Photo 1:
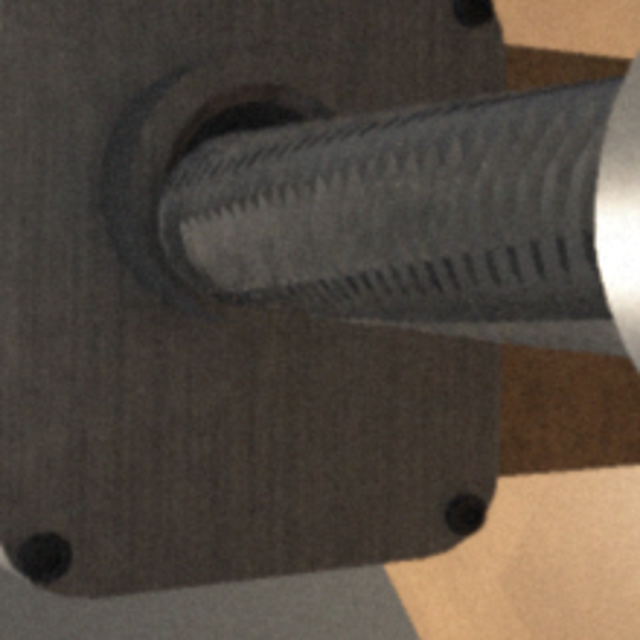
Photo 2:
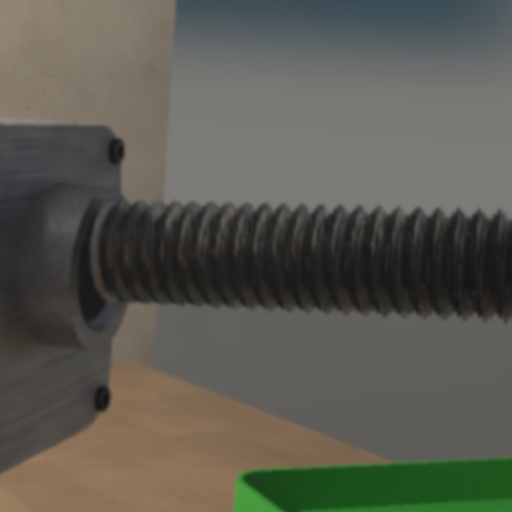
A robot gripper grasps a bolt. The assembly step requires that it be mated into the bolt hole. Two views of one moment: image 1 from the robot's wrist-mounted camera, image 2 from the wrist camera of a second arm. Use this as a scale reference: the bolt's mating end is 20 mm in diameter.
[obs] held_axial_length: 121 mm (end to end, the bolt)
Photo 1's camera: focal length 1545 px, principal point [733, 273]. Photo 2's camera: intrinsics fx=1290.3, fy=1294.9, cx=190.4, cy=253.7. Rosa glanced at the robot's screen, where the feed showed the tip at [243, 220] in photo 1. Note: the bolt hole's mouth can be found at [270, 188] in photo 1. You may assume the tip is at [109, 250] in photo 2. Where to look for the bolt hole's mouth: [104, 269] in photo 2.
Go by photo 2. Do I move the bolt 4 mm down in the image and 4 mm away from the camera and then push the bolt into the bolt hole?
Not yet. Swing the bolt's back end 4° down in the image, pivoting on its tip. Then make that move, and push it straight in.
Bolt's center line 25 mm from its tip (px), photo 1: [324, 219]
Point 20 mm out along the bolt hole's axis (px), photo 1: [345, 183]
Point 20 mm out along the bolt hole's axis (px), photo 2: [201, 280]
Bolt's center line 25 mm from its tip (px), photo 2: [234, 255]
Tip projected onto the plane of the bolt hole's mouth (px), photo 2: [97, 249]
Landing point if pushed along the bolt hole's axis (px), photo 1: [235, 220]
